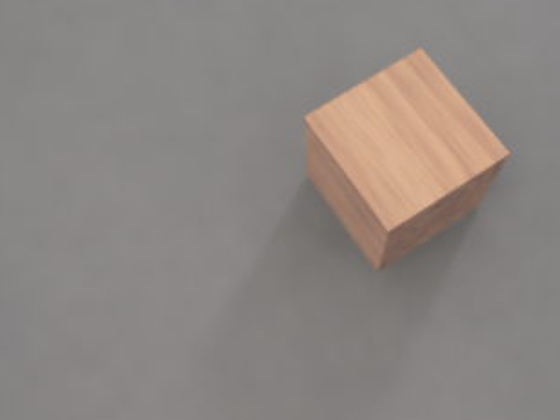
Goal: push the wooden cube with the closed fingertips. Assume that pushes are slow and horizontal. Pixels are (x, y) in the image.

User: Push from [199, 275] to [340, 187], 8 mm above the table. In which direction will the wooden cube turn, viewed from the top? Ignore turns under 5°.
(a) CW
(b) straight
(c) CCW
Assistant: a
